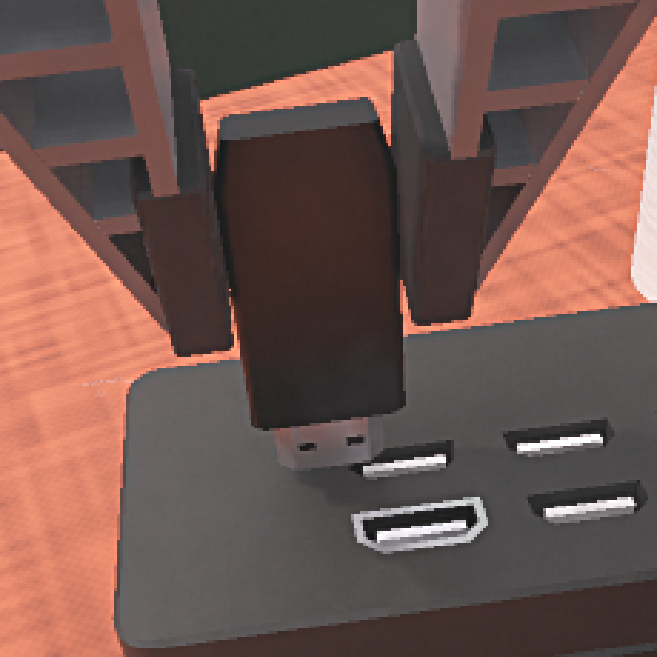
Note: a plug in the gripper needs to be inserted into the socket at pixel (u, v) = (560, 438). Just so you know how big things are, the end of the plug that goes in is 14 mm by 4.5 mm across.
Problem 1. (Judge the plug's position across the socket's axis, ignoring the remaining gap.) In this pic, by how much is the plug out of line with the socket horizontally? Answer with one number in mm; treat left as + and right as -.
+30.2 mm

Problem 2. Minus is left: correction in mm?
30.2 mm

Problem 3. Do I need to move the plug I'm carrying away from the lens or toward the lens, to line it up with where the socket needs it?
I need to move it away from the lens.
